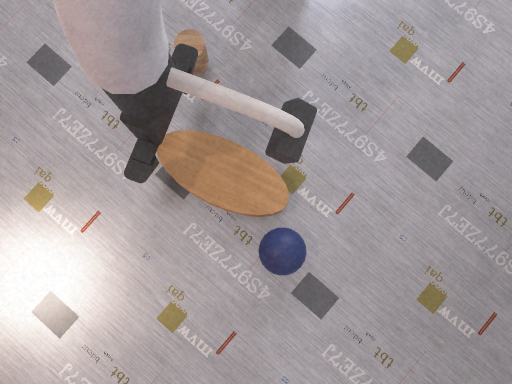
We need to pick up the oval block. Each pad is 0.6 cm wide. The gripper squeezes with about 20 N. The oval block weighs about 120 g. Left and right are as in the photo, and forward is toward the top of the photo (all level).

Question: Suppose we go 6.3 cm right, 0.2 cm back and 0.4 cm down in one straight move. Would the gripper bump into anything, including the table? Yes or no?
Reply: No
